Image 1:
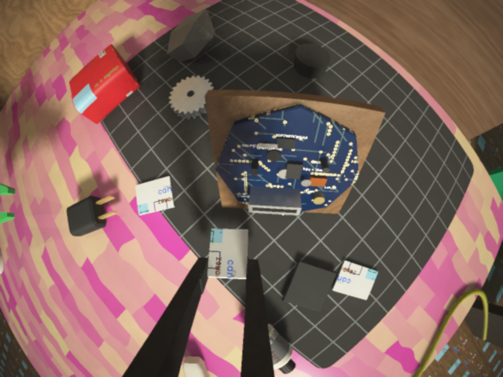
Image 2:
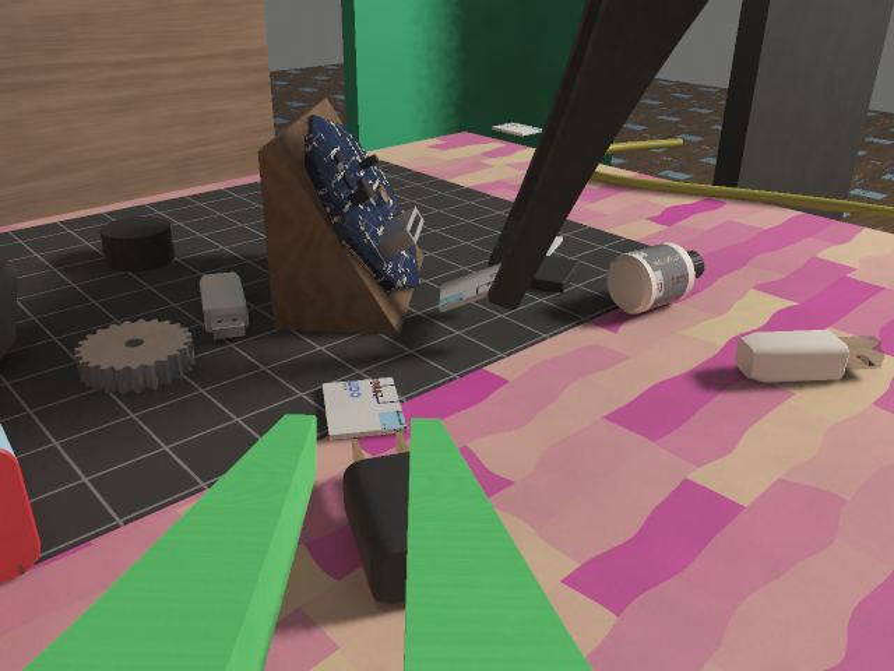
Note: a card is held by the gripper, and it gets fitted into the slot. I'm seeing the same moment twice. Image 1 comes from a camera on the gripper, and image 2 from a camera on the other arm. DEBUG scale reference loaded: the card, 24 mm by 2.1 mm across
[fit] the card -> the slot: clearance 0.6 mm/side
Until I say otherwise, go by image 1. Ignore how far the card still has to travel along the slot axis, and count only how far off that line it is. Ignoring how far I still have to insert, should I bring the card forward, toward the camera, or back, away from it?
I should bring it forward.
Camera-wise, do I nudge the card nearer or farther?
nearer
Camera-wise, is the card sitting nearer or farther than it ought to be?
farther
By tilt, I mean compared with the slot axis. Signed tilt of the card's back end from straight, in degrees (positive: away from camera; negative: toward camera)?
+8°
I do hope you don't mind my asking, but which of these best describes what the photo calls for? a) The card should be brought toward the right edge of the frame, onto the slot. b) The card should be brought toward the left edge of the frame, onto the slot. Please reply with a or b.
a
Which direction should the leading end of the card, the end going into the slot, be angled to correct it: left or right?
right
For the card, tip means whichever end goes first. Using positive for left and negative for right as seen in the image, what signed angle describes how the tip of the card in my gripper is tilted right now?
4°
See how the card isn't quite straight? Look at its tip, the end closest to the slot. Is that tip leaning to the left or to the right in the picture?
Left
